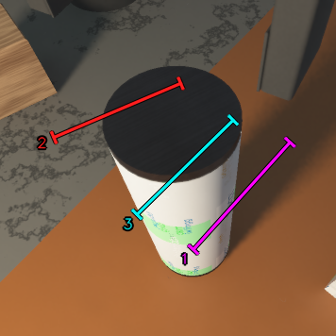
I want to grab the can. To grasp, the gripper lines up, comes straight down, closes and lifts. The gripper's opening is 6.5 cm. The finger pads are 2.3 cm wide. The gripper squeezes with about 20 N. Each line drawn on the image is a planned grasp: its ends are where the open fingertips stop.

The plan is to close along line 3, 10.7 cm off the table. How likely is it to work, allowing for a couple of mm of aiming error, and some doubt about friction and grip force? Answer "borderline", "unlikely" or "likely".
likely
